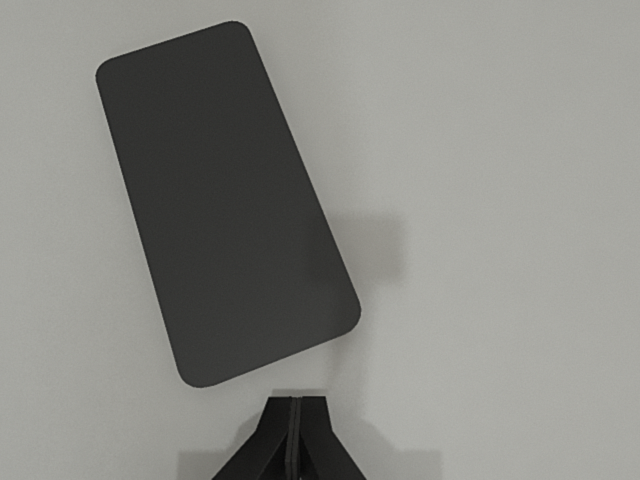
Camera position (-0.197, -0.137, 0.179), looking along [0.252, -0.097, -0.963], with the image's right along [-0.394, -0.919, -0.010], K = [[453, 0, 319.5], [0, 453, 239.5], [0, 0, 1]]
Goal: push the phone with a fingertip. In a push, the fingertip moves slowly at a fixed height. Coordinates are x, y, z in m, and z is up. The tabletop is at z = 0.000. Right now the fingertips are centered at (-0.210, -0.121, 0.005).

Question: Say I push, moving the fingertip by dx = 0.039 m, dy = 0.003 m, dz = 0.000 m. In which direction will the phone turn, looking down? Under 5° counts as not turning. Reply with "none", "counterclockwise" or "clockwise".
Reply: none

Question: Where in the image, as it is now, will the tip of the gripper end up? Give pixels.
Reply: (252, 322)
